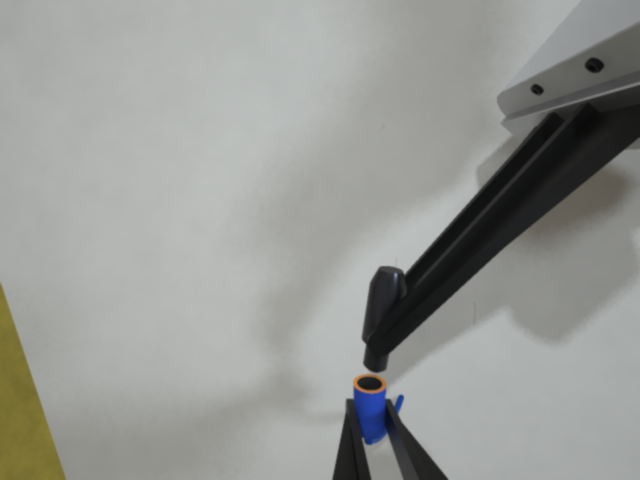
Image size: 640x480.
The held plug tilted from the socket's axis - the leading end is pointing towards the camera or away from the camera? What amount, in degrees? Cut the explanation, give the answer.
3° away

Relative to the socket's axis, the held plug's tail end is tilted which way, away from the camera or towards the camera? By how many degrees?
3° towards

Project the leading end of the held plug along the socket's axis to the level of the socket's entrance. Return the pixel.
(374, 380)

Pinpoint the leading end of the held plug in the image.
(374, 367)

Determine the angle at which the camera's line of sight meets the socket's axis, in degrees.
58

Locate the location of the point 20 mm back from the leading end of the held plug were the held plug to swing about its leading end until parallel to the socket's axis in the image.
(375, 326)

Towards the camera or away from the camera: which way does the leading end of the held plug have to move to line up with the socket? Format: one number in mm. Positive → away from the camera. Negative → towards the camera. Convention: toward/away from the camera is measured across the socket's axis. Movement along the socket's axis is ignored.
-2.8

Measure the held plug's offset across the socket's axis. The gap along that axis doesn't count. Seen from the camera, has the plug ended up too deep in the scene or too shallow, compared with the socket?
Too deep

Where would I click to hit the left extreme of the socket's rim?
(357, 382)

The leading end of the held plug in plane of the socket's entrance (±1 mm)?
no

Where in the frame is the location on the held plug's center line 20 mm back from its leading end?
(381, 327)

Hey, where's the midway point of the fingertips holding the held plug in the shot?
(371, 339)

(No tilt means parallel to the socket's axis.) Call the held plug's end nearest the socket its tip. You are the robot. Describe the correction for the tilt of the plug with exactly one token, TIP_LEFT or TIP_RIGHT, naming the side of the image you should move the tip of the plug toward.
TIP_RIGHT

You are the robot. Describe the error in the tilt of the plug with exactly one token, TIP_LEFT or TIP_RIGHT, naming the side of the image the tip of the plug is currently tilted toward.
TIP_LEFT

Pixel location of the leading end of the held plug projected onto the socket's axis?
(369, 370)

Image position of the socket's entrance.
(369, 383)

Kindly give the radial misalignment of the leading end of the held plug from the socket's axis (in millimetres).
3.5
